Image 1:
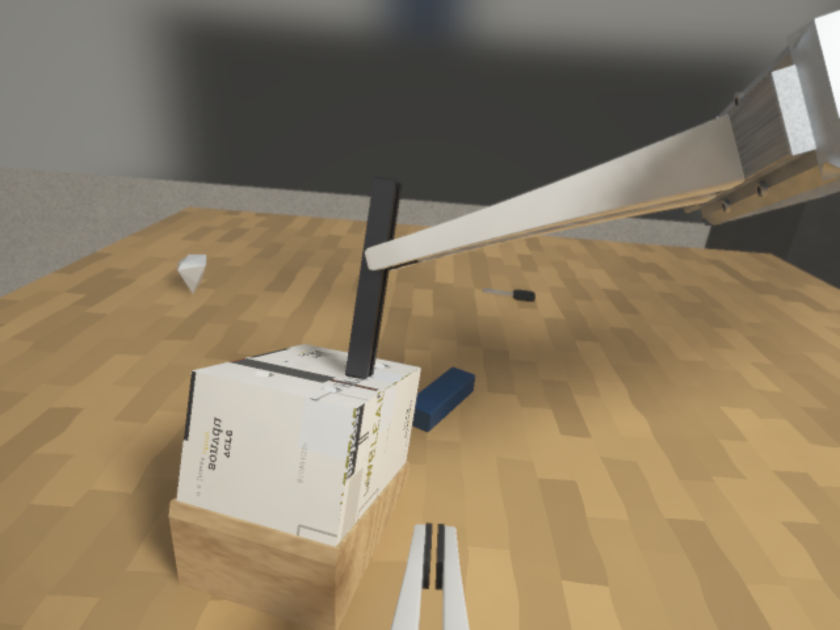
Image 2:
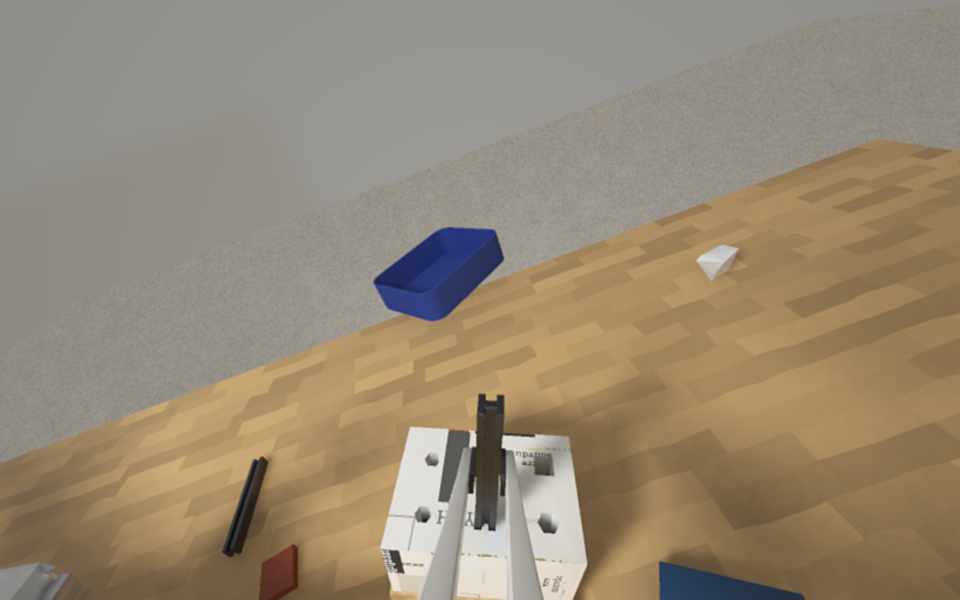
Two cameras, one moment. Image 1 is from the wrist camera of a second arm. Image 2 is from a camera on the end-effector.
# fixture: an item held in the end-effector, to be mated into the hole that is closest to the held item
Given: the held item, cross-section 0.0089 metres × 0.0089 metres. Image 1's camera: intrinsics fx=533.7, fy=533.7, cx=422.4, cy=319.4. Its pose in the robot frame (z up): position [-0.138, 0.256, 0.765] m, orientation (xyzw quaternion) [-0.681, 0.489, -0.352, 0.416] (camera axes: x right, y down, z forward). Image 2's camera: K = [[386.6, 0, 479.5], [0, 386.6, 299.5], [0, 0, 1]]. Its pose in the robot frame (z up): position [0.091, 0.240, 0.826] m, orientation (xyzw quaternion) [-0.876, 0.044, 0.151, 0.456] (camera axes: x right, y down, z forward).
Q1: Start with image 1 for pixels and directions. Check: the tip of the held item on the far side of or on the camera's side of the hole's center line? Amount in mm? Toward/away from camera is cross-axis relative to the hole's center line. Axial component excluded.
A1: 0.1 mm to the far side

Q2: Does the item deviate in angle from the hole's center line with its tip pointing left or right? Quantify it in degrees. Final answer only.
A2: 0 degrees
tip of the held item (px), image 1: (359, 375)
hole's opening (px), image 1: (359, 376)
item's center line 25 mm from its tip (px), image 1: (368, 313)
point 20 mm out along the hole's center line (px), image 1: (367, 326)
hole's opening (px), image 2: (485, 518)
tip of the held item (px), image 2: (485, 518)
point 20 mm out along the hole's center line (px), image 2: (486, 495)
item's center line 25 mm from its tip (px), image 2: (487, 488)
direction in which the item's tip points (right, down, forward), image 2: [-0.01, 0.81, 0.58]
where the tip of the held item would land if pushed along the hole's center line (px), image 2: (485, 518)
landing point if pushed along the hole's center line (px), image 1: (359, 376)
